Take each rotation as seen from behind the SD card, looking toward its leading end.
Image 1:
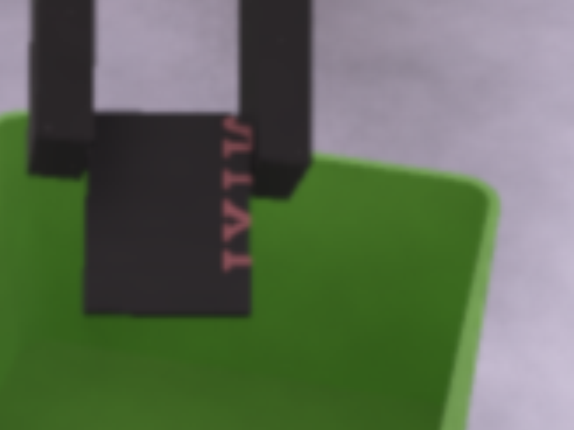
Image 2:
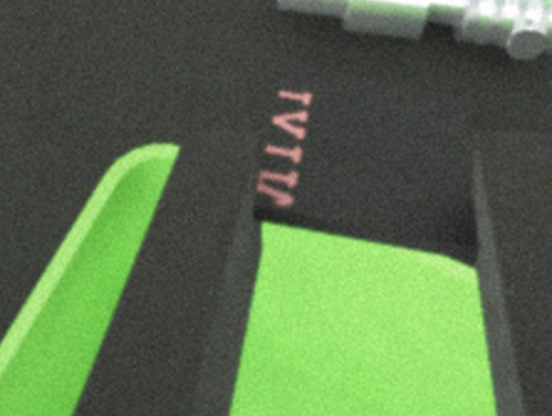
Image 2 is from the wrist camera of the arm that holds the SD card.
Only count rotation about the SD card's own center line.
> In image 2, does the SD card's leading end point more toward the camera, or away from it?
away
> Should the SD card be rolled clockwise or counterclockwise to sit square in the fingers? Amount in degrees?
counterclockwise, 12°
